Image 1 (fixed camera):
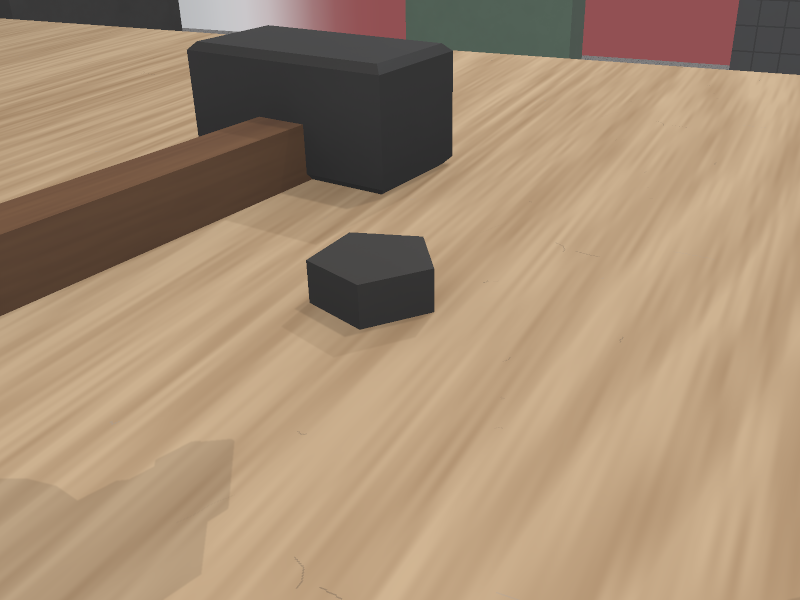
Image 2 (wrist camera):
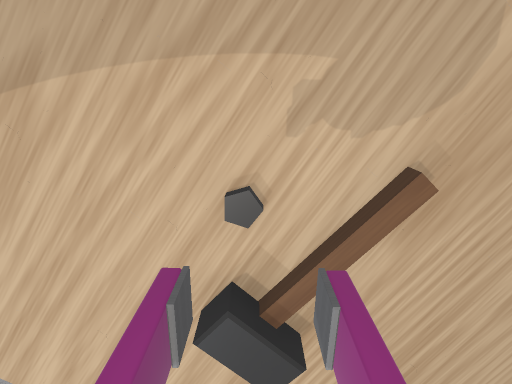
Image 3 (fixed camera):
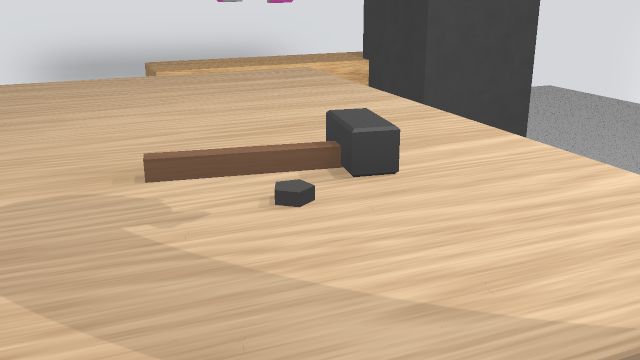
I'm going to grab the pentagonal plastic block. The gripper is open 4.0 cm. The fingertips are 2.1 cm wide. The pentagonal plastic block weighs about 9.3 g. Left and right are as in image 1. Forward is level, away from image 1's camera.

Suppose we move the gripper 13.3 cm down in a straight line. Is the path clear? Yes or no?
Yes
